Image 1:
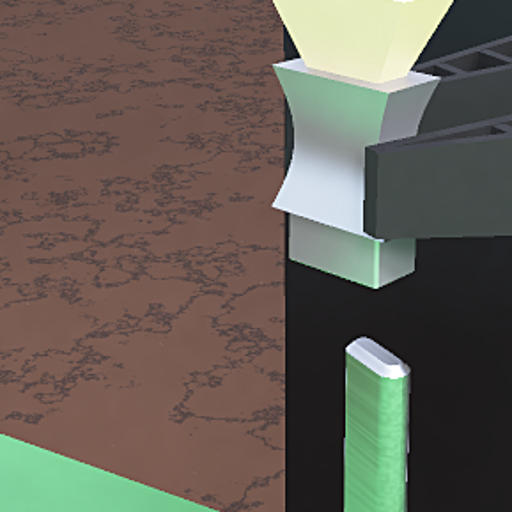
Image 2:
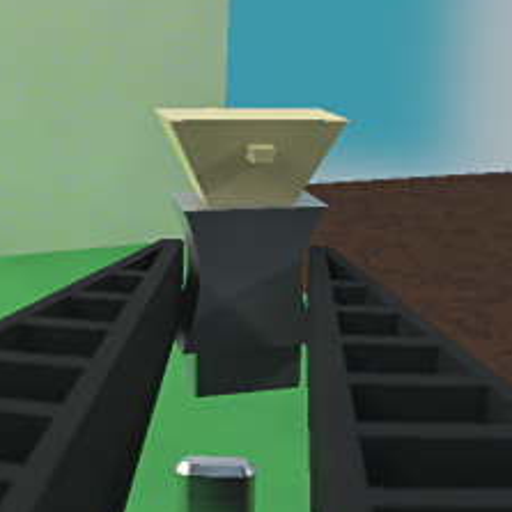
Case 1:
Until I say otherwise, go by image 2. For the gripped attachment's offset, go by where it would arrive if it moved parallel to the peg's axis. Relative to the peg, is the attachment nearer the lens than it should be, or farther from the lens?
Farther
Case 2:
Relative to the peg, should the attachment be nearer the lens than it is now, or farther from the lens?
Nearer
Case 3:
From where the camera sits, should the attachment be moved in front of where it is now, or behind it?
in front
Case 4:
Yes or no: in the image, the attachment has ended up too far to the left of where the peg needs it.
No
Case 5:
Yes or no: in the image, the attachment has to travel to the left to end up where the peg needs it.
Yes
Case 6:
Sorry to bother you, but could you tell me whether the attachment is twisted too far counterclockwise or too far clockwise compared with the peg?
Counterclockwise
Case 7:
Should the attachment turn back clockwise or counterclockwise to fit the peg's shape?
clockwise
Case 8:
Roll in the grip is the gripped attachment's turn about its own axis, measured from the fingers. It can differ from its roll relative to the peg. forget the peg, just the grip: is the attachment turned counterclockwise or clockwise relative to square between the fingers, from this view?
counterclockwise
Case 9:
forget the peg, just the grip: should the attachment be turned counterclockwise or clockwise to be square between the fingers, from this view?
clockwise
